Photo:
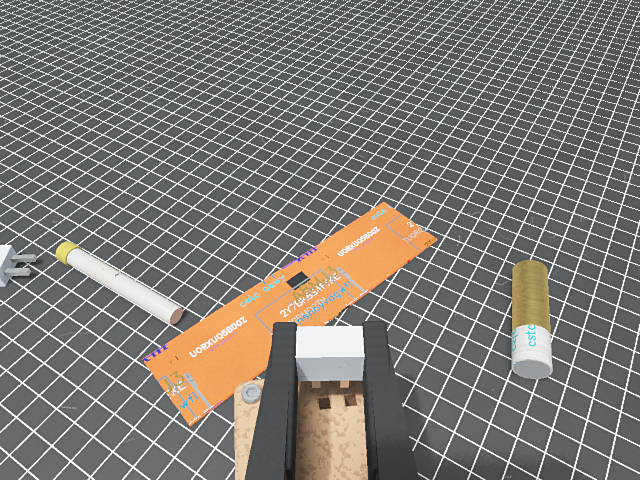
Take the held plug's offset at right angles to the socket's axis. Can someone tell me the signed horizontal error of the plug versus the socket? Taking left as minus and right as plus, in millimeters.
-2 mm
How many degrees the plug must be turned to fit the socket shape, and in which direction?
7° counterclockwise
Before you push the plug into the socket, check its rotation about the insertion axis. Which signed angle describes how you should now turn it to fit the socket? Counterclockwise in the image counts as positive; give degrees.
+7°
